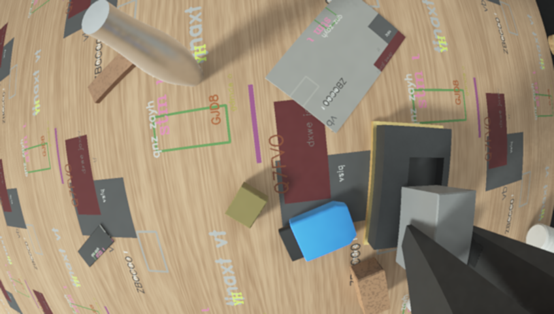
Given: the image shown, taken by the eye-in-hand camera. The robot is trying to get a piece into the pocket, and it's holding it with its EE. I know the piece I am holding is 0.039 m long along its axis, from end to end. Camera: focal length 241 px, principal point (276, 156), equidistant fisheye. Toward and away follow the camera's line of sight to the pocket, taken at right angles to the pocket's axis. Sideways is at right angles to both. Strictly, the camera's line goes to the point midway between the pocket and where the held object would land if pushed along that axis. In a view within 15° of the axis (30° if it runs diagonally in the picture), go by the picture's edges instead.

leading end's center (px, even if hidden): (417, 223)
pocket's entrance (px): (424, 195)
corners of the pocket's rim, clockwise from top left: (409, 157), (444, 157), (434, 228), (400, 233)
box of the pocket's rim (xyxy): [400, 157, 444, 233]
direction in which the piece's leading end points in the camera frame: [0.03, 0.03, 1.00]
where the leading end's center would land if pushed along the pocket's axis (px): (414, 221)
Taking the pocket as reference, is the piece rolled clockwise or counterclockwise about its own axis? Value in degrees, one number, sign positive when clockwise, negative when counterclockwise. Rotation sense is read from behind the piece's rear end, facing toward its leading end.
0
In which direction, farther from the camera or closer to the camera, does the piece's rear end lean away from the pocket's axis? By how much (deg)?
closer, 5°
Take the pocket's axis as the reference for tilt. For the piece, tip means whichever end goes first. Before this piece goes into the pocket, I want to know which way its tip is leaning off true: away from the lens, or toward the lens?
Away from the lens
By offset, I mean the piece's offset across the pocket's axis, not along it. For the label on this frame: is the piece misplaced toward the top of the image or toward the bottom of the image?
Bottom
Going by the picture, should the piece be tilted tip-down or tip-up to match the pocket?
tip-up
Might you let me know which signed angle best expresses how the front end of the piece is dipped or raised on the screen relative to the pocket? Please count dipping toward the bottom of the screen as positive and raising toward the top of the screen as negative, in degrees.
+6°
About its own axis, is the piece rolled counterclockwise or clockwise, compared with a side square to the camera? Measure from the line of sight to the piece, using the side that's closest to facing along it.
counterclockwise
